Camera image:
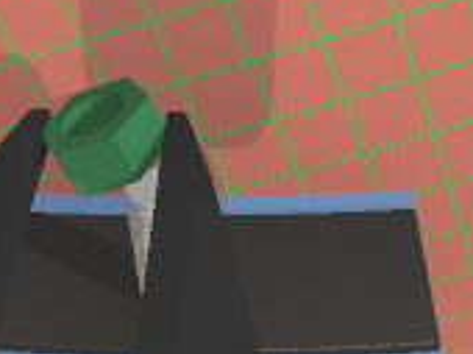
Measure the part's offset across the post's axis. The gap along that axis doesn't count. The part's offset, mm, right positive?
-5.0 mm

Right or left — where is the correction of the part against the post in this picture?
Right

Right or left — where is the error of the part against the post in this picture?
Left

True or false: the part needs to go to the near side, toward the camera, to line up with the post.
False

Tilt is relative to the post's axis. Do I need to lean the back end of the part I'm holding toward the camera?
Yes.

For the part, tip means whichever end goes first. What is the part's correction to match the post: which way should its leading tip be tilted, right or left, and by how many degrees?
Left, 19 degrees
